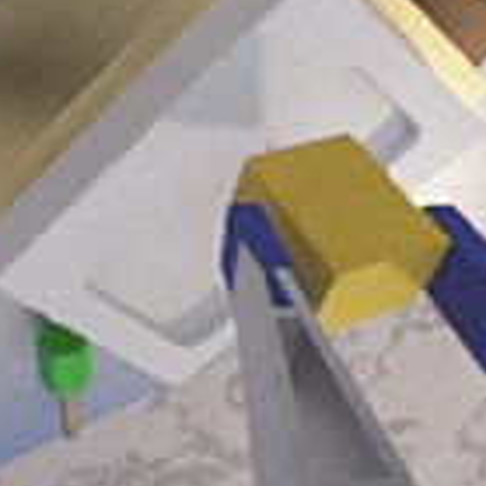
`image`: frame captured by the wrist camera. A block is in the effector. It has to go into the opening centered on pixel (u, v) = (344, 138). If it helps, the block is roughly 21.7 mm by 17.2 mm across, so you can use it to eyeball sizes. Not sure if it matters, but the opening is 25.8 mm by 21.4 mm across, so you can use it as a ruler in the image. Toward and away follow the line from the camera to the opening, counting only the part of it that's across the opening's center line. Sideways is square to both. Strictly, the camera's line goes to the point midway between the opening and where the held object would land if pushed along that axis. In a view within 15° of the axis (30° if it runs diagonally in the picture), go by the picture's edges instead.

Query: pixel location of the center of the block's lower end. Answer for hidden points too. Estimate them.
x=285, y=177
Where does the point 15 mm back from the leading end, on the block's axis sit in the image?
x=337, y=241
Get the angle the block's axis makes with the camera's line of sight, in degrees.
61
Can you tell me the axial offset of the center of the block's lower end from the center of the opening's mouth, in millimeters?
14
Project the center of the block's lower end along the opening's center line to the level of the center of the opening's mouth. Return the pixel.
x=256, y=135
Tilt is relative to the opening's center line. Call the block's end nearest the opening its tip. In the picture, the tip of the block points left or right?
left
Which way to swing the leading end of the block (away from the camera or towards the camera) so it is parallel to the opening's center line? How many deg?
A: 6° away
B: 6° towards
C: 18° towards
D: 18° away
D
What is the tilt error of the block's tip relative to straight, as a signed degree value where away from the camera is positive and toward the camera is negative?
-18°
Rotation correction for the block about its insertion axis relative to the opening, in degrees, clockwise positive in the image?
+41
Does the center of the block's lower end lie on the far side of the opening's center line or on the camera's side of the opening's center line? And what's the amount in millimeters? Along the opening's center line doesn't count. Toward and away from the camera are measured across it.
13 mm to the camera's side
